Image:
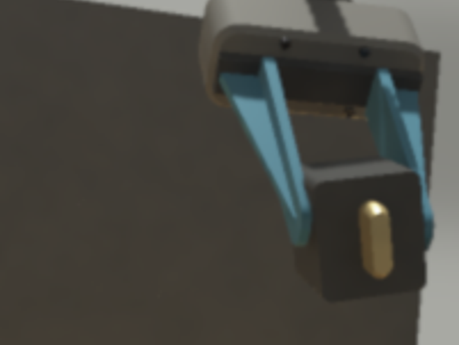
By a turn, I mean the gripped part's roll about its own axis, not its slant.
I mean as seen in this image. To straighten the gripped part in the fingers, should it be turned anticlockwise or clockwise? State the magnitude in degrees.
10° clockwise
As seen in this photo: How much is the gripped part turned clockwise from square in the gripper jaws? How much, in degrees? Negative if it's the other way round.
-10
